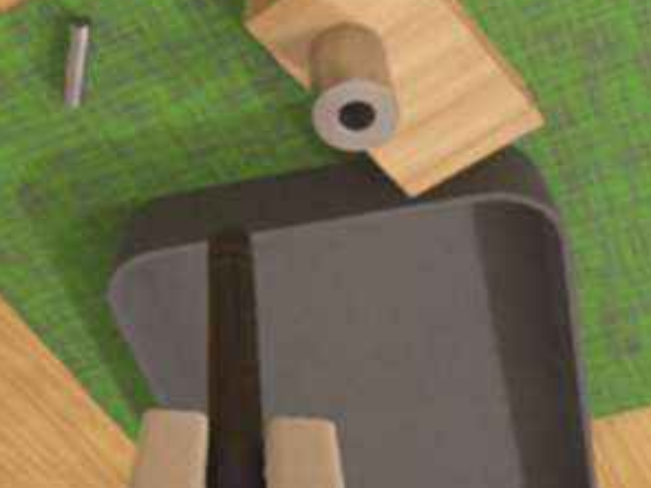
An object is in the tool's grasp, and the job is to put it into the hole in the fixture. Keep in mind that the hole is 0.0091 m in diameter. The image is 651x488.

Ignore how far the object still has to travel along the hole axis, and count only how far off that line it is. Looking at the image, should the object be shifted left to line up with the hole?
No
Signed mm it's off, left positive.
28 mm
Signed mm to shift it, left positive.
-28 mm
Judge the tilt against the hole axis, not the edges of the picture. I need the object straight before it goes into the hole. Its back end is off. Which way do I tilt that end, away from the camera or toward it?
Toward the camera.
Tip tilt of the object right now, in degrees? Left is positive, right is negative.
+4°
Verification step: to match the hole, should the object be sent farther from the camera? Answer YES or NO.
YES
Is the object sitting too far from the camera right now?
No
